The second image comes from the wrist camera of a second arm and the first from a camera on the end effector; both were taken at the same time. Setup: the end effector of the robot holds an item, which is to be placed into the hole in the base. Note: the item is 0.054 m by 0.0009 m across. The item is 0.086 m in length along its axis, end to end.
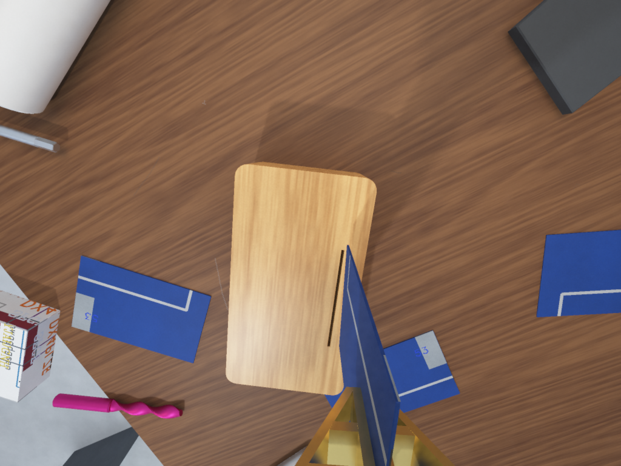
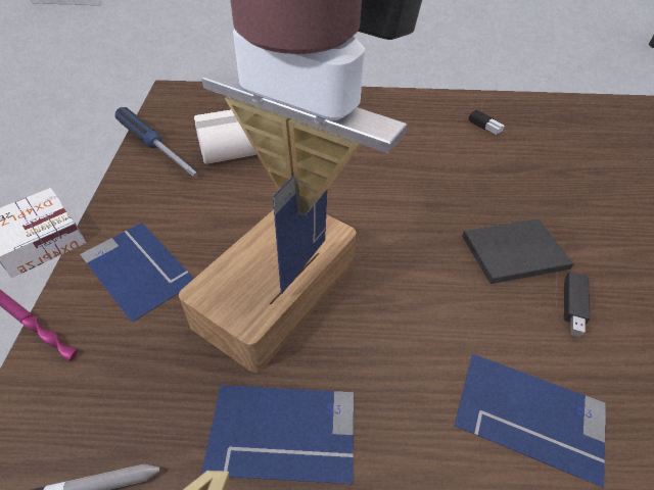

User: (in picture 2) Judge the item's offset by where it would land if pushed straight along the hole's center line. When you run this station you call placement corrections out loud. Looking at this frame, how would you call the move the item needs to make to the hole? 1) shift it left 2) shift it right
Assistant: 1

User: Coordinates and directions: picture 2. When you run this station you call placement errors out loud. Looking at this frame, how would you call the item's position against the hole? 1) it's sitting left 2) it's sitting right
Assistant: 2

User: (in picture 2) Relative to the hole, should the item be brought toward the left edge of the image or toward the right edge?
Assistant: It should be brought toward the left edge.

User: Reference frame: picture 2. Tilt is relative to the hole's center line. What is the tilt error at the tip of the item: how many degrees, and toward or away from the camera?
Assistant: 2° away from the camera

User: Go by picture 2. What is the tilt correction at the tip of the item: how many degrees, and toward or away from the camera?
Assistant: 2° toward the camera

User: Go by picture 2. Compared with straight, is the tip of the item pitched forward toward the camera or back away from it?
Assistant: The tip is pitched back away from the camera.

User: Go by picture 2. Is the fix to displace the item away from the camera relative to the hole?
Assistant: No

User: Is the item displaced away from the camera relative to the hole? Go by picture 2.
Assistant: Yes

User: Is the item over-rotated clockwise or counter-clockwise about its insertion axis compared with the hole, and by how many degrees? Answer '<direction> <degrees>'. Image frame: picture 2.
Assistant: counter-clockwise 4

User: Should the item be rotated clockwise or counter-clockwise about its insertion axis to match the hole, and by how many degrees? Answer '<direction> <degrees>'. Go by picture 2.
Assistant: clockwise 4
